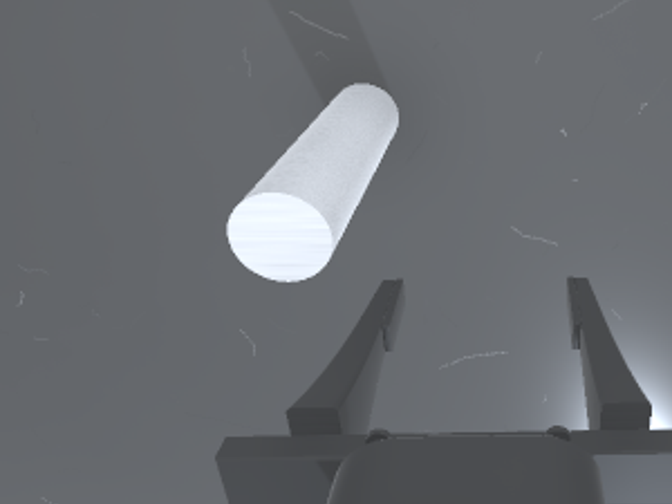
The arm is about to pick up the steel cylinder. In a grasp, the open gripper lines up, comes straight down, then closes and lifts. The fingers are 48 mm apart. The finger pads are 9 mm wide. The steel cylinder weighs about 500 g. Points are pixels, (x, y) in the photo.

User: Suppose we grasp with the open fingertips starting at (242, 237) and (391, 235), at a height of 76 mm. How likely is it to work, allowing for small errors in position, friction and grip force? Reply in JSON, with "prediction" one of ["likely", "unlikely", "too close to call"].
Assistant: {"prediction": "unlikely"}
